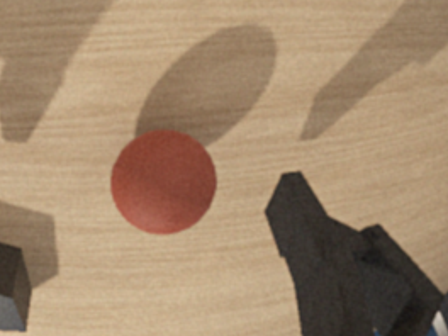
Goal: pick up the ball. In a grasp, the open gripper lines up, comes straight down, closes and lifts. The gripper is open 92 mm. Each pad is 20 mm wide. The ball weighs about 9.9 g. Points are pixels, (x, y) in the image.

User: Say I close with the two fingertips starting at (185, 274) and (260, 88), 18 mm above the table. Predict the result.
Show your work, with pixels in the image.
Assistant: Way in: clear.
The fingers overlap it by 11 mm from their tips.
They only catch its edge, so the first finger pushes it aside.
Answer: A finger catches its edge, and pushes it aside.
